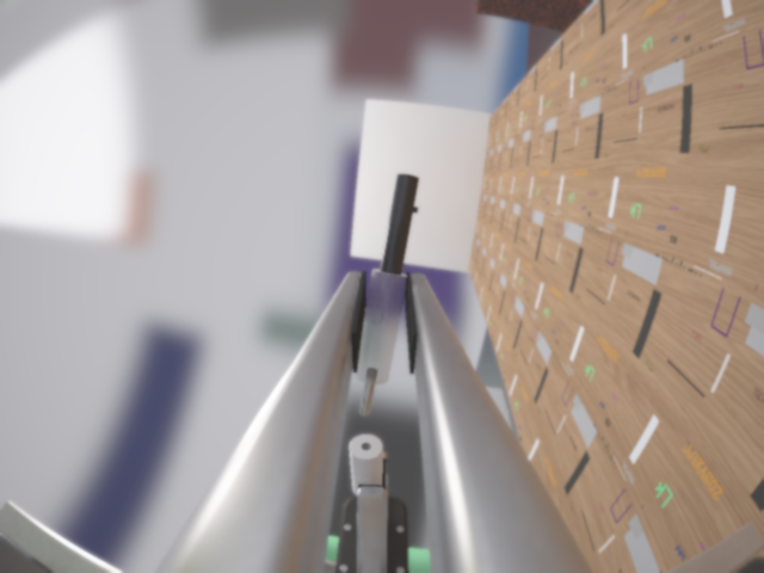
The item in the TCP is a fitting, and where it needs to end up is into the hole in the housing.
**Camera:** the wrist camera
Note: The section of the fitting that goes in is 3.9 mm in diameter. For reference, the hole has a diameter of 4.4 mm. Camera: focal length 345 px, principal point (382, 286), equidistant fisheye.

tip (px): (364, 413)
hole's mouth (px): (366, 446)
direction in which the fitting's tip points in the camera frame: [-0.18, 0.98, 0.13]
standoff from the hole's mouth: 26.8 mm
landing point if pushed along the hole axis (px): (365, 455)

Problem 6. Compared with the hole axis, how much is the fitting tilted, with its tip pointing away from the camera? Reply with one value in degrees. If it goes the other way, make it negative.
-18

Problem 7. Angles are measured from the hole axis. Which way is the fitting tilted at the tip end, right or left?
Left

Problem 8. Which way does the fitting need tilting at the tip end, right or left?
Right

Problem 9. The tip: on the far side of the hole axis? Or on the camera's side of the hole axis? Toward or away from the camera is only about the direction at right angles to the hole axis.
camera's side

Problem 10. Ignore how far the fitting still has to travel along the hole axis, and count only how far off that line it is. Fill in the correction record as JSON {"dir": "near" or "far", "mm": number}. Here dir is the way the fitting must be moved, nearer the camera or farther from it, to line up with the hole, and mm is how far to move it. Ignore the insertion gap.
{"dir": "far", "mm": 5.1}
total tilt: 20°
